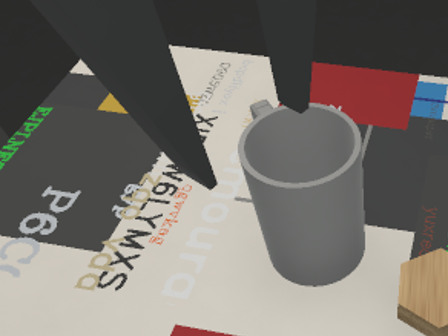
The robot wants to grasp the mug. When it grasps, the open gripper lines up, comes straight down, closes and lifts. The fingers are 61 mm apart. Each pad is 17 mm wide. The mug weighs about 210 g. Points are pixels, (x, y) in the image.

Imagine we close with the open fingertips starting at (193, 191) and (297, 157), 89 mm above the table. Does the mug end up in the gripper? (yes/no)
yes
